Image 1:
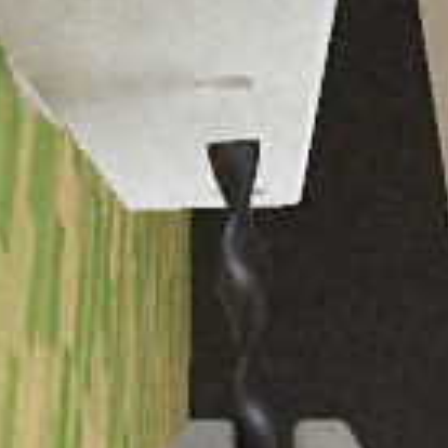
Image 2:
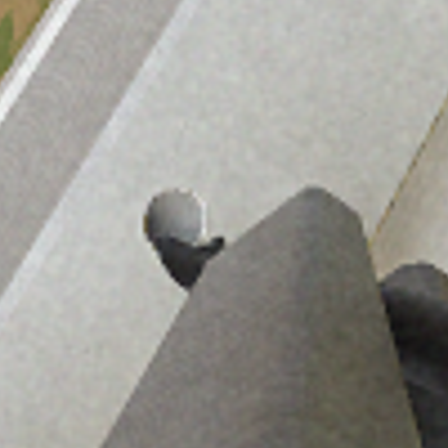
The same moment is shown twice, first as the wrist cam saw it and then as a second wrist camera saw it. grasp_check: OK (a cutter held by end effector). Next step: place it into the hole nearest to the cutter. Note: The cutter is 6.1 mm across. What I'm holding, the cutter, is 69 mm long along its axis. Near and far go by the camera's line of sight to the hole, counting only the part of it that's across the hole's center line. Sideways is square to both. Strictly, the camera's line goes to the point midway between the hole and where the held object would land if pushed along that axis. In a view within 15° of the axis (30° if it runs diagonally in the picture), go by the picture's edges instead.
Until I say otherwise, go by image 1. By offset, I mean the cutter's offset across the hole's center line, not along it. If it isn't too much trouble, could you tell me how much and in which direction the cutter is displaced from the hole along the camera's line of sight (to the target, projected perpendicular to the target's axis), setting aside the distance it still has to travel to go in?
4 mm toward the camera

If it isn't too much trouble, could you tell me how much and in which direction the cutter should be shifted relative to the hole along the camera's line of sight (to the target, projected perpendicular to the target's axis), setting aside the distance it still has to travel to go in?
4 mm away from the camera

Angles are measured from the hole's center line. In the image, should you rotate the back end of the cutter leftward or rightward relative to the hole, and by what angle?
Leftward, 3°

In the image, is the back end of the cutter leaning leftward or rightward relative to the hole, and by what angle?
Rightward, 3°
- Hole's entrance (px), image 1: x=224, y=84
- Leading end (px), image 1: x=233, y=143
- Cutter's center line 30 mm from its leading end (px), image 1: x=255, y=411
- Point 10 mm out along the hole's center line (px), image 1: x=226, y=168
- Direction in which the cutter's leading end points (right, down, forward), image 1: [-0.09, -0.98, 0.15]
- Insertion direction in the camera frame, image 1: [-0.03, -0.99, 0.14]
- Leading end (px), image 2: x=179, y=255
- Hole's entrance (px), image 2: x=175, y=221
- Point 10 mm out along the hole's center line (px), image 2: x=213, y=232
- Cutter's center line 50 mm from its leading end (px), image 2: x=415, y=337
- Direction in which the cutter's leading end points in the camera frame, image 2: [-0.42, 0.06, 0.91]
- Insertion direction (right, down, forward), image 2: [-0.47, 0.04, 0.88]
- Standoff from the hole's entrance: 8 mm
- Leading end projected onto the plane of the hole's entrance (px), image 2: x=151, y=246
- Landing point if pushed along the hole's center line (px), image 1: x=231, y=75

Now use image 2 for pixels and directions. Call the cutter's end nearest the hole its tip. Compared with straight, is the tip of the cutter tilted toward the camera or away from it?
The tip is tilted 3° away from the camera.

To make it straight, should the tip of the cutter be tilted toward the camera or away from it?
The tip should be tilted 3° toward the camera.
